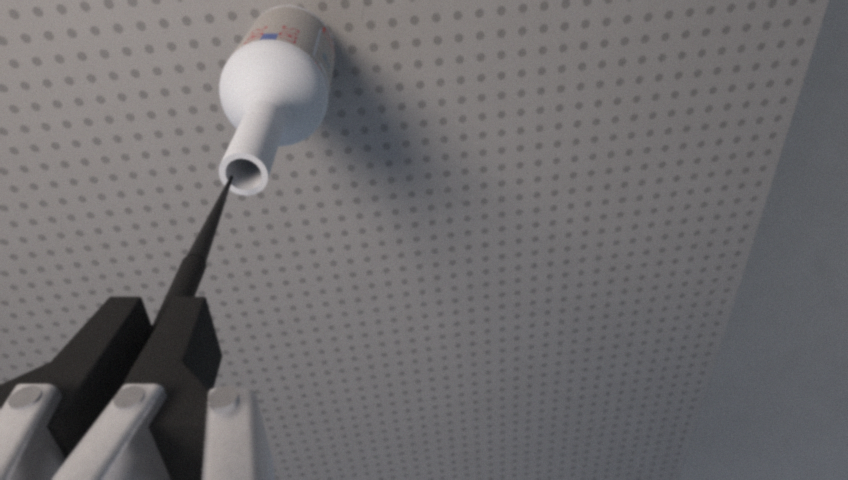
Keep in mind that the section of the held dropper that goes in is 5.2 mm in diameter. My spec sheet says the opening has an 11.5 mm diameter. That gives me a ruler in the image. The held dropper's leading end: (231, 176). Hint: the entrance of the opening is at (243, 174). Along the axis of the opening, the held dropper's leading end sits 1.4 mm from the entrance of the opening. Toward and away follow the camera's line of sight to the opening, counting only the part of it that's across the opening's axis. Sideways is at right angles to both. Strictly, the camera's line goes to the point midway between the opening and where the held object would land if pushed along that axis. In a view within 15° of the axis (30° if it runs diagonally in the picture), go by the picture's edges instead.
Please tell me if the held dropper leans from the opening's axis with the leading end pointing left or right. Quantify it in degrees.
0°
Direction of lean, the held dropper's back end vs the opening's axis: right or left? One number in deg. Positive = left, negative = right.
0
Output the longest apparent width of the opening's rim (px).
37 px
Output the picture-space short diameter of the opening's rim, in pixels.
30 px
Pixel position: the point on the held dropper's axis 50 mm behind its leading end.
(191, 270)
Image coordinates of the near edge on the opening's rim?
(249, 160)
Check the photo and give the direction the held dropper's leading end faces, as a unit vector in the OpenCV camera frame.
[-0.09, -0.56, 0.82]
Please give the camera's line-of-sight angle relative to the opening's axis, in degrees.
30°
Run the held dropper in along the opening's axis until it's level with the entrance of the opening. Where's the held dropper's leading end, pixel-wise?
(232, 174)
